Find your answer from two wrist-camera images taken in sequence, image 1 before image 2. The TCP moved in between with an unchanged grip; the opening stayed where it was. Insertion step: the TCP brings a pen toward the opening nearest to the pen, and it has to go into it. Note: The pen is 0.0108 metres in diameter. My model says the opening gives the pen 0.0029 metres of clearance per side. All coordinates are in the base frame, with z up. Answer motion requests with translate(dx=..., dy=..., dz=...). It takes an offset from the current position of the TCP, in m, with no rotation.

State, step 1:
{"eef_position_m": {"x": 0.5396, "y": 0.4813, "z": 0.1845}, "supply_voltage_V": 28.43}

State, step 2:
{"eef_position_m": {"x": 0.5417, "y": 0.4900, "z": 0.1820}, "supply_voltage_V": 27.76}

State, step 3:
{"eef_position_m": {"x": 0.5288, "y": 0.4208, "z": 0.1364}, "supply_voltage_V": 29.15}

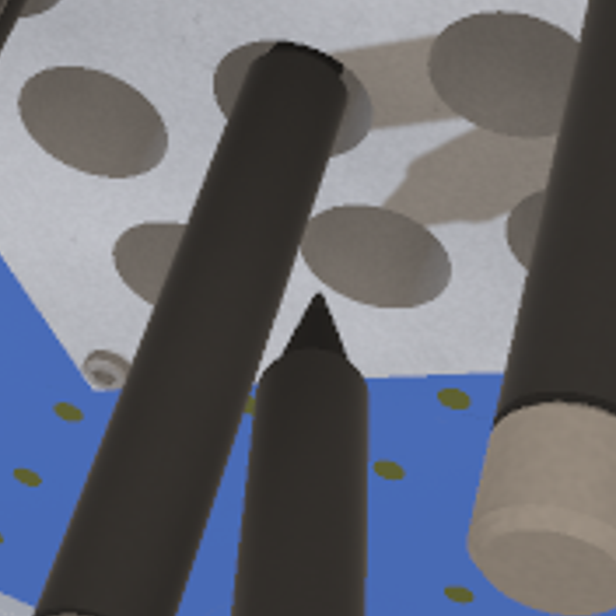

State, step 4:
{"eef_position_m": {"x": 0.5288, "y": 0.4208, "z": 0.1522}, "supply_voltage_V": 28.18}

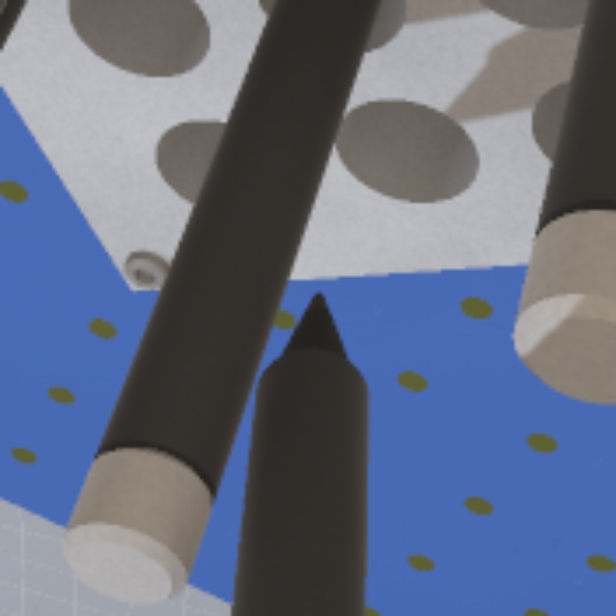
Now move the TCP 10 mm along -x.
translate(dx=-0.0100, dy=0.0000, dz=0.0000)

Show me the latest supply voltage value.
28.18 V

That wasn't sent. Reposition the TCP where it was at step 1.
translate(dx=0.0108, dy=0.0605, dz=0.0323)
